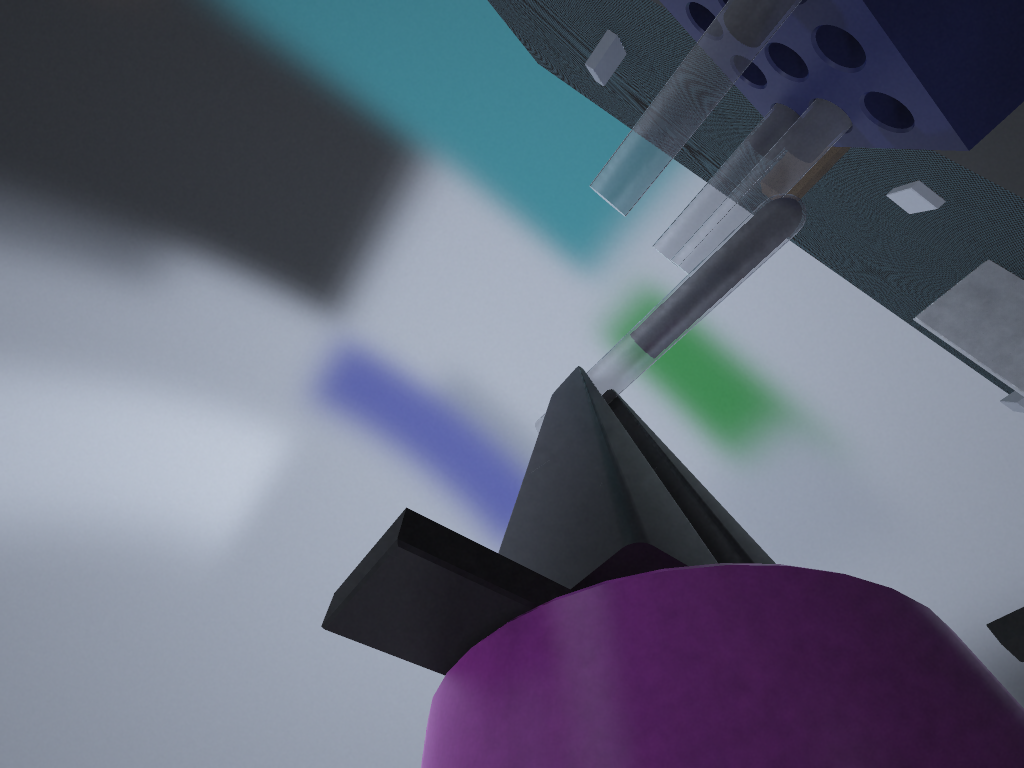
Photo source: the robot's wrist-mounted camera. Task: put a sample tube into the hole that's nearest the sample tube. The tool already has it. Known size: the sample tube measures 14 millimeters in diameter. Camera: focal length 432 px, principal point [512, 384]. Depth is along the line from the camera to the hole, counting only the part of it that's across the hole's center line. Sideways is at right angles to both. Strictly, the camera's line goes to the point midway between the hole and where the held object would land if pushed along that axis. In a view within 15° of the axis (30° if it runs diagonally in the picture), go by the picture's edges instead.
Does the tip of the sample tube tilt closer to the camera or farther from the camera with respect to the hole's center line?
Farther

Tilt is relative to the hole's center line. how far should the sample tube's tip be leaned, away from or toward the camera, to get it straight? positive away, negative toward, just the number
-2°

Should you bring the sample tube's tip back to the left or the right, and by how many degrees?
The left, 3°

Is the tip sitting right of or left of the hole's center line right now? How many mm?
Left, 0.3 mm

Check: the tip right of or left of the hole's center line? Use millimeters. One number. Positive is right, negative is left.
-0.3

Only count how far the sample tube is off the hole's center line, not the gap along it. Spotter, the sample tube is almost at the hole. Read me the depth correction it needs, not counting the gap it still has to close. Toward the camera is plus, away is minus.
+1.3 mm

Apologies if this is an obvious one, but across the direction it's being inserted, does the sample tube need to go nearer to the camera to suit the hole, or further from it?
nearer

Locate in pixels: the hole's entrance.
[885, 112]

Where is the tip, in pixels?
[798, 199]

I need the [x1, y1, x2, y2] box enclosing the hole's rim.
[861, 93, 911, 131]

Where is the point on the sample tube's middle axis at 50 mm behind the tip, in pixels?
[669, 321]

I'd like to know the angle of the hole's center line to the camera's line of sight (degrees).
67°

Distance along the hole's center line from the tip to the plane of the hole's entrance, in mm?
27.0 mm

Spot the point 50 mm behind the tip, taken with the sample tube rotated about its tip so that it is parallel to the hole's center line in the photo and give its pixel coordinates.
[674, 326]

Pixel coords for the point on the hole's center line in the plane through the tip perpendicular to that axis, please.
[800, 199]

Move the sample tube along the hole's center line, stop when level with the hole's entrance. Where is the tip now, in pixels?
[882, 114]

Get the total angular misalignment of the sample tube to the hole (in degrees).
3°
